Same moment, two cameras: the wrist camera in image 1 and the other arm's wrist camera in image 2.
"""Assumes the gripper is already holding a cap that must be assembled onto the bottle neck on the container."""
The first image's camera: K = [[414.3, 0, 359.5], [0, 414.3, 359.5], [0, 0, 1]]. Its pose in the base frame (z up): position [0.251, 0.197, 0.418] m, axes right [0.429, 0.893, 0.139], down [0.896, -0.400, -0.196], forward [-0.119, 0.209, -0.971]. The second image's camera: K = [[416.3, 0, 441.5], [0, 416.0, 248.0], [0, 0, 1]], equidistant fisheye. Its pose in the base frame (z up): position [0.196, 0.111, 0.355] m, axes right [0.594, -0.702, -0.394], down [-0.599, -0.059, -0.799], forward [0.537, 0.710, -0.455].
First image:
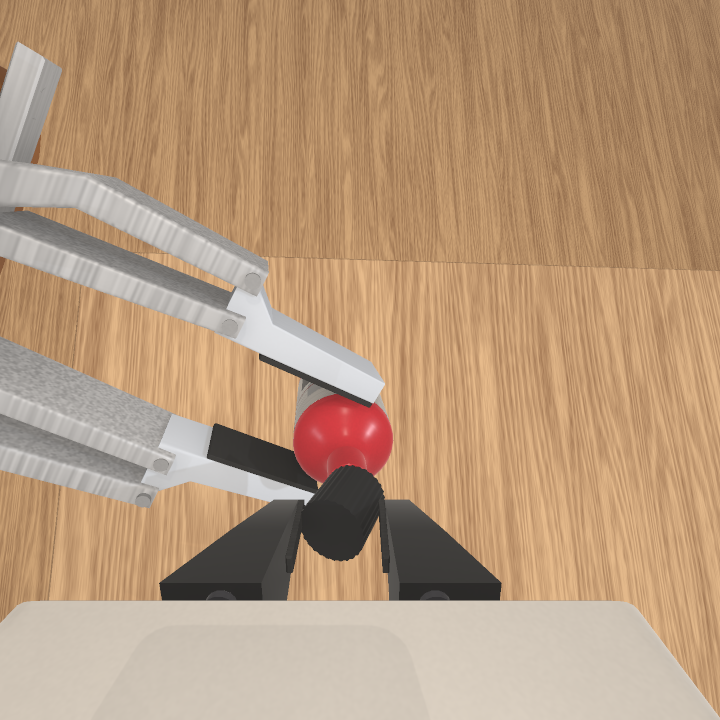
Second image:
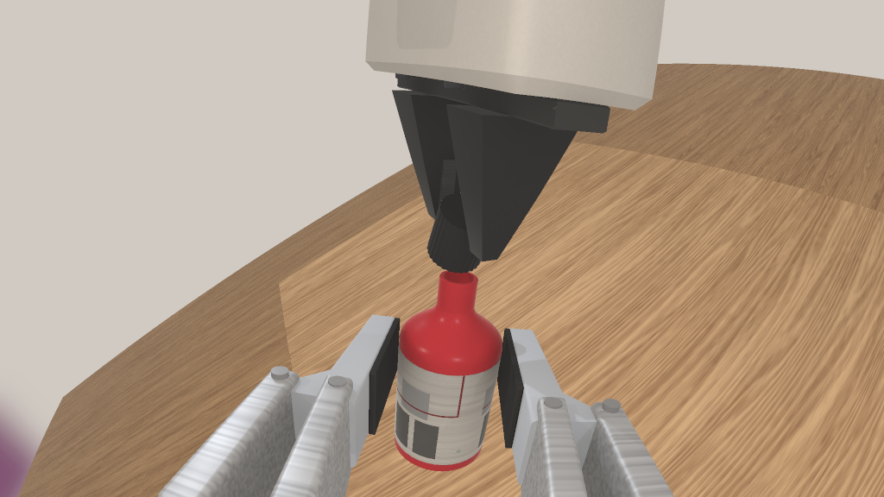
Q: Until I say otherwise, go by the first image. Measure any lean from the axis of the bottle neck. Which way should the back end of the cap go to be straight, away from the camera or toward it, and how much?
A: Away from the camera, 6 degrees.
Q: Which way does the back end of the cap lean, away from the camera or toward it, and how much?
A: Toward the camera, 6 degrees.
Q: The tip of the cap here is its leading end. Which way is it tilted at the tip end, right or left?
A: right
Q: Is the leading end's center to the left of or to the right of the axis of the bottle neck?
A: Right
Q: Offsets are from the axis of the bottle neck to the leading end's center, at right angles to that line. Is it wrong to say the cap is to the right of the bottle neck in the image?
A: No
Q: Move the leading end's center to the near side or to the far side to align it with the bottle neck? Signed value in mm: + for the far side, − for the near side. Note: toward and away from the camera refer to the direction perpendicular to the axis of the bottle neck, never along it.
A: 1.9
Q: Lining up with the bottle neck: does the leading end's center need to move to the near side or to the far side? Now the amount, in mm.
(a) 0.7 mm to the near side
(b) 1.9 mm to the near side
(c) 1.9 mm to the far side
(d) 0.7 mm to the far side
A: c
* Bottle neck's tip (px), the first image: [348, 482]
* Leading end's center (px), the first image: [355, 492]
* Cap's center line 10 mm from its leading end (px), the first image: [342, 513]
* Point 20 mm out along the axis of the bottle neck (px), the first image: [353, 526]
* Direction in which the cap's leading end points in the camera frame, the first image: [0.35, -0.26, 0.90]
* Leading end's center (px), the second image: [454, 252]
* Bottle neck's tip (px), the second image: [458, 276]
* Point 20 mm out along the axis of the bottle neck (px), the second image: [465, 219]
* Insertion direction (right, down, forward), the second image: [-0.10, 0.94, 0.32]
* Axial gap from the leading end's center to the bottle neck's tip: 8.4 mm
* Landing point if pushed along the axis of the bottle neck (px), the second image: [451, 275]
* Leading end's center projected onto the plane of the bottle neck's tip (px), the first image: [352, 476]
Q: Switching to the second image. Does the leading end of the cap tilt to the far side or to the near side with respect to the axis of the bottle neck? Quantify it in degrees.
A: 24° to the far side
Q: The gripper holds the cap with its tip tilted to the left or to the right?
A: The tip is tilted to the left.
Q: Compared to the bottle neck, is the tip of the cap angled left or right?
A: Left.
